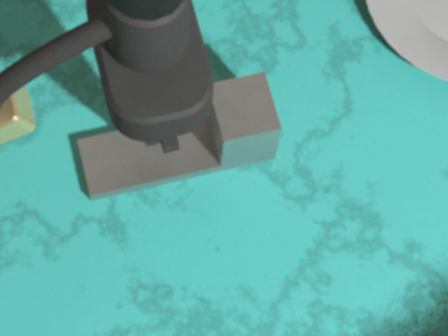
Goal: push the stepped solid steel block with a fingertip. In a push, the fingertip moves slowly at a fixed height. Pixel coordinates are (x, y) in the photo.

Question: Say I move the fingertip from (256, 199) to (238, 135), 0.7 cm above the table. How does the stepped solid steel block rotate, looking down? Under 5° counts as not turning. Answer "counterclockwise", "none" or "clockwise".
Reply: counterclockwise
